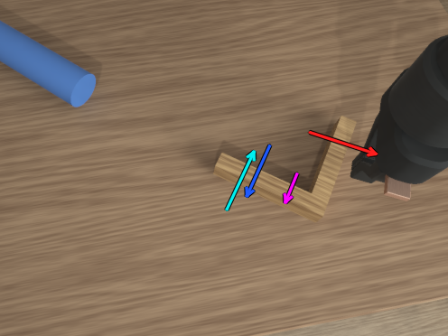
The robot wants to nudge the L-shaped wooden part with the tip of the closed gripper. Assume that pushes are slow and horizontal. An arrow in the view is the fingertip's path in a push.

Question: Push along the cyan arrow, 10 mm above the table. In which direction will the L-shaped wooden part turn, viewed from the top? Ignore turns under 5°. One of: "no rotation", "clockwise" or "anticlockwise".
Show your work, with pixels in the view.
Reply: The push goes from (226, 209) to (253, 151).
In the view, it goes mostly up.
The center of mass is at (298, 174).
The push's line passes left of the center of mass.
Pushing up, left of the center of mass, turns it clockwise.
Answer: clockwise
